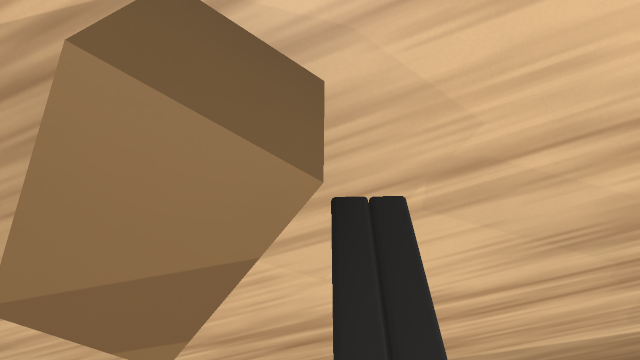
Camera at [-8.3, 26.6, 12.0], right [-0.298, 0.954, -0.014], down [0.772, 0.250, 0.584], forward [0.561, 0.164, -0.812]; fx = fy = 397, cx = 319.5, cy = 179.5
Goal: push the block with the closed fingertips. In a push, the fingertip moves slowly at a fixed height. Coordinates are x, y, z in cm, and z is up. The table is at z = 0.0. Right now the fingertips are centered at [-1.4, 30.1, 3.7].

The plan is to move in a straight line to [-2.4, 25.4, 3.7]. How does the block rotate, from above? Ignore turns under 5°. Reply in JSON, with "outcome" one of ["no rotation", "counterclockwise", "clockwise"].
{"outcome": "counterclockwise"}

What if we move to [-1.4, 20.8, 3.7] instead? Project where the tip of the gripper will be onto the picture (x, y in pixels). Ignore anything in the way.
[11, 141]
